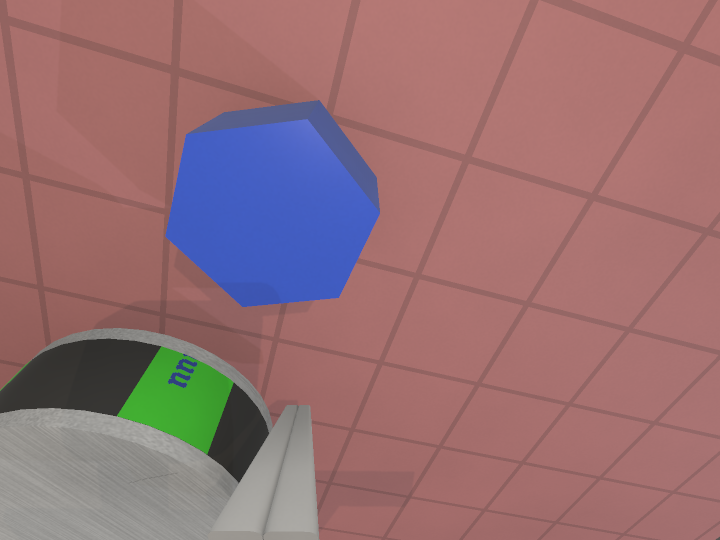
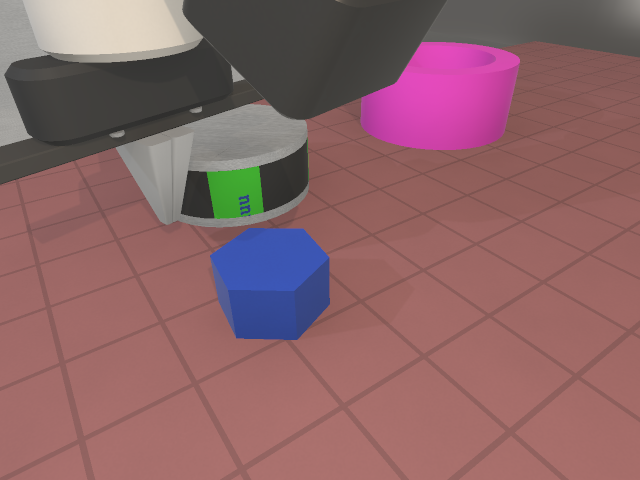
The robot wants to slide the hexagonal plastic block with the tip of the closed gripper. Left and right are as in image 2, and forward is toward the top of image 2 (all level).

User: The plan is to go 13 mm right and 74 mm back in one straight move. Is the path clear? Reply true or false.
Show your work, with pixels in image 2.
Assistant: Path of the gripper's tip: [170, 220] to [146, 344]
Height above the table: 12 mm to 12 mm
Nothing is in the way.
Answer: true
